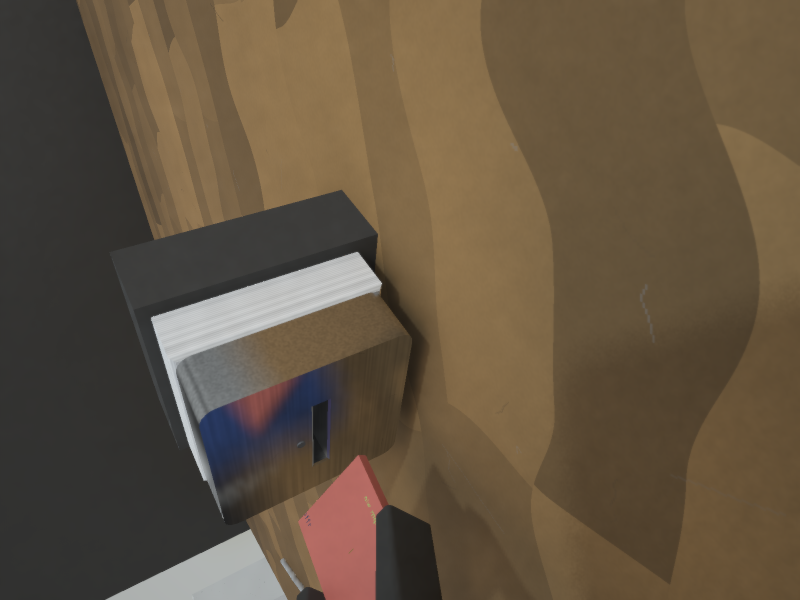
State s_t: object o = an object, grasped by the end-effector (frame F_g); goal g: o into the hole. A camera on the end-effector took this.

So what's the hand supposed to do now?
Tilt the object's rear end 6° right and 3° to the far side, pivoting on its leading end. Twist it 35° counterclockwise, as seen from its rear end. Shift the object 4 mm right and 1 mm to the far side. Then push it straight in.
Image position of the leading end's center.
[330, 488]
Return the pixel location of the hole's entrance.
[321, 434]
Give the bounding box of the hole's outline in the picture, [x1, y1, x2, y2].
[313, 400, 328, 465]
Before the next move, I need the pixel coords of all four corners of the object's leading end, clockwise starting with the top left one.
[358, 454], [365, 454], [305, 520], [297, 520]
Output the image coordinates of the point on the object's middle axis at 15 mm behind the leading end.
[356, 551]
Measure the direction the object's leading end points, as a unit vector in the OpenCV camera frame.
[-0.41, -0.68, 0.61]
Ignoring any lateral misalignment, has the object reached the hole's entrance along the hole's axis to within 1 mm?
no
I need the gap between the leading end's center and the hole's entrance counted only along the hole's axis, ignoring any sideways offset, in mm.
13
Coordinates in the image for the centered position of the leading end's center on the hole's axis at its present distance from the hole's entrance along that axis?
[347, 480]
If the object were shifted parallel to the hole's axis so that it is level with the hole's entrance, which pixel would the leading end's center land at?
[305, 441]
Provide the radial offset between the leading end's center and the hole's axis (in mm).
4
